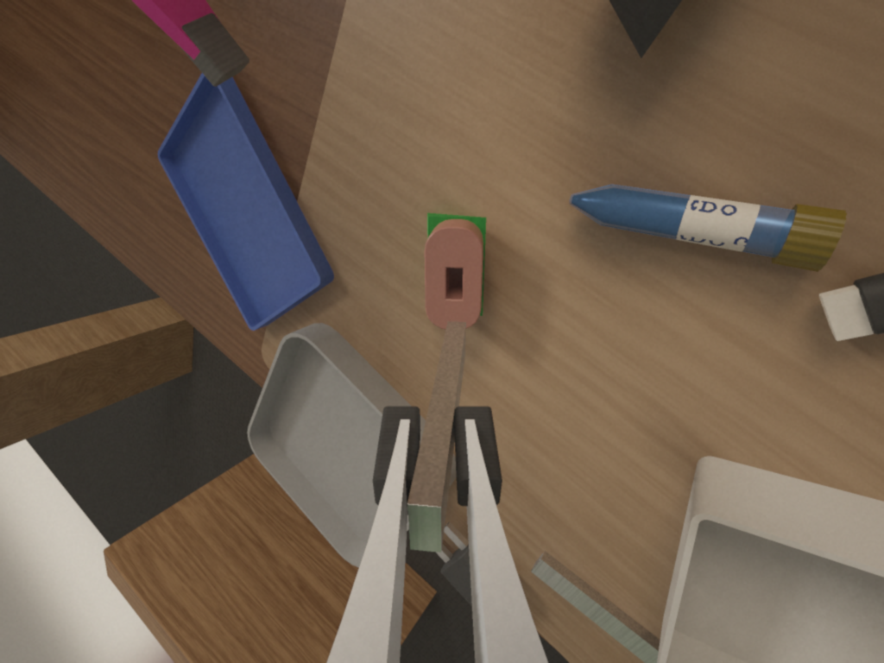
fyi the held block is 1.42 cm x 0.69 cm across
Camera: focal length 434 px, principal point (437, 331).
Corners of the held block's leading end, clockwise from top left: (447, 321), (466, 322), (465, 354), (447, 353)
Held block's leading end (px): (456, 338)
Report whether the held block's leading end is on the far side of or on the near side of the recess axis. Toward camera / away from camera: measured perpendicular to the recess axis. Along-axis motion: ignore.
Far side
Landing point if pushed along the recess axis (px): (461, 306)
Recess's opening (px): (454, 284)
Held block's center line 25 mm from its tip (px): (450, 373)
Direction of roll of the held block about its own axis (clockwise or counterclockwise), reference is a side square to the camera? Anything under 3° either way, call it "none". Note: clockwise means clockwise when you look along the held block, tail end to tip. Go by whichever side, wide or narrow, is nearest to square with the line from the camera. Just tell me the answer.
Counterclockwise
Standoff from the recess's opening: 37.3 mm
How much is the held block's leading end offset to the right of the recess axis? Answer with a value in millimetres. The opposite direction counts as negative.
5.1
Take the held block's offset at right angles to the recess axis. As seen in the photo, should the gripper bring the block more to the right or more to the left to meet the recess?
It should bring it more to the left.
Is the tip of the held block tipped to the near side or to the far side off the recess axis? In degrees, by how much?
5° to the near side
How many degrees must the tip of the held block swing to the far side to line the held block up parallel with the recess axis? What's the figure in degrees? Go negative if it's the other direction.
5
